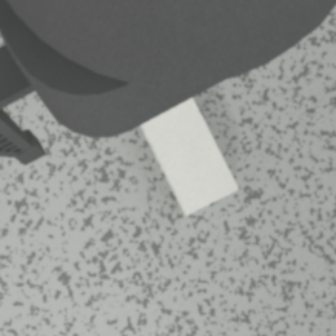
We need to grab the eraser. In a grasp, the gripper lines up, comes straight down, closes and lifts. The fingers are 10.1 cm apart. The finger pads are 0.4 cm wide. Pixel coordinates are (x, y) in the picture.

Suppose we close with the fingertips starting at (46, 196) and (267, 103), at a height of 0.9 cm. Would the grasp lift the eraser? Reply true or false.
true
